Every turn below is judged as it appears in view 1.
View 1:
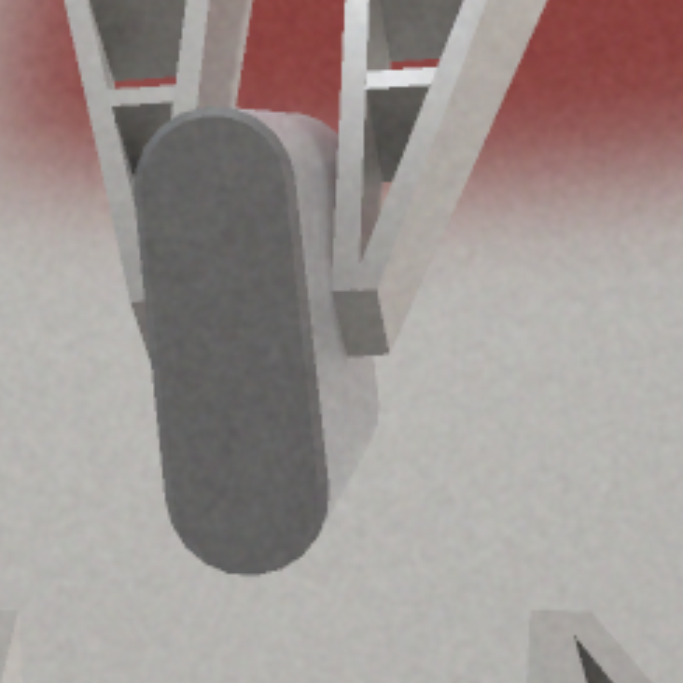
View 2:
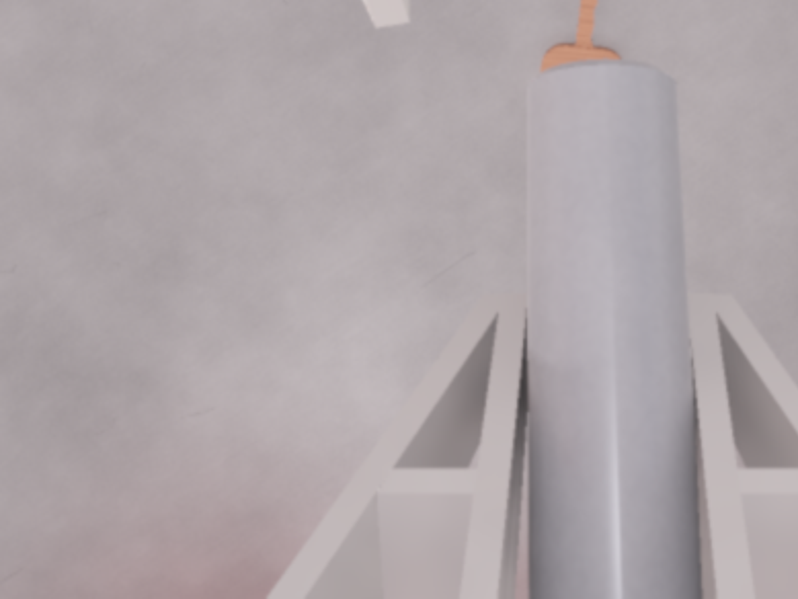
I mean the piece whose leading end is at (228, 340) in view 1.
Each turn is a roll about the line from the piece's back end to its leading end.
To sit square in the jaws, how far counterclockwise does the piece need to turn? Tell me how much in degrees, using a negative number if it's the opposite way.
-3
